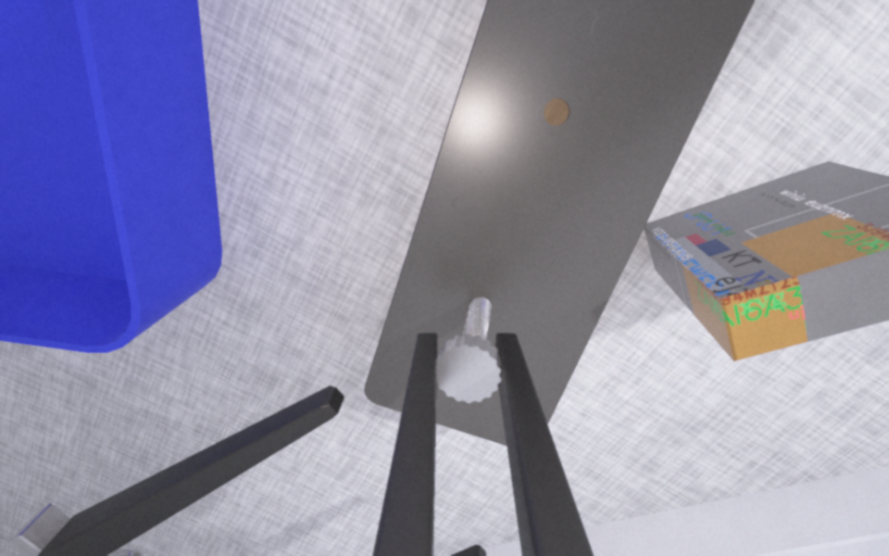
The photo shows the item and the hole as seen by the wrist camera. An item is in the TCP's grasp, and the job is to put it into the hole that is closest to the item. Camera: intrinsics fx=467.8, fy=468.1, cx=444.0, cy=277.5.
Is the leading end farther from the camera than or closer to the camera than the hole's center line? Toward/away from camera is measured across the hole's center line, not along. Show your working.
Leading end at (480, 306), hole at (480, 307)
Gap along the axis ≈ 1.6 mm
Pushed straight in, it lands at (480, 304)
Its miss has a component of 3.5 px closer to the camera
Scale that way ≈ 3.26 px/mm
Offset = 3.5 / 3.26 = 1.1 mm
So: closer
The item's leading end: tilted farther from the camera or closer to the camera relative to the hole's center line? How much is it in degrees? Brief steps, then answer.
Leading end at (480, 306)
30 mm back along its center line: (469, 362)
If it were straight, that would be at (482, 357)
The difference has a component of 4.9 px farther from the camera
At about 4.02 px/mm, that's 4.9 / 4.02 = 1.2 mm
Its back end leans asin(1.2 / 30) = 2° that way, so its leading end points closer to the camera
So: closer, 2 degrees
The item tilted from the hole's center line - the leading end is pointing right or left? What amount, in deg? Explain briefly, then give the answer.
Leading end at (480, 306)
30 mm back along its center line: (469, 362)
If it were straight, that would be at (482, 357)
The difference has a component of 12.9 px left
At about 4.52 px/mm, that's 12.9 / 4.52 = 2.9 mm
Its back end leans asin(2.9 / 30) = 6° that way, so its leading end points right
So: right, 6 degrees
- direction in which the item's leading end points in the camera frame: [0.15, -0.36, 0.92]
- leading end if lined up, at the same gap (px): (480, 309)
